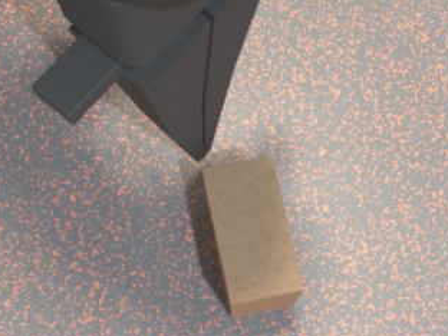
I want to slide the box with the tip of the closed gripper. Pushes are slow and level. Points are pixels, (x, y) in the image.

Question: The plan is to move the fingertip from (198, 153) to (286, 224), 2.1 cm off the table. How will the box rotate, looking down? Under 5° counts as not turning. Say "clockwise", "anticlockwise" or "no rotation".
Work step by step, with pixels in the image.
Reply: In the image, it goes mostly right.
The center of mass is at (250, 242).
The push's line passes above the center of mass.
Pushing right, above the center of mass, turns it clockwise.
Answer: clockwise
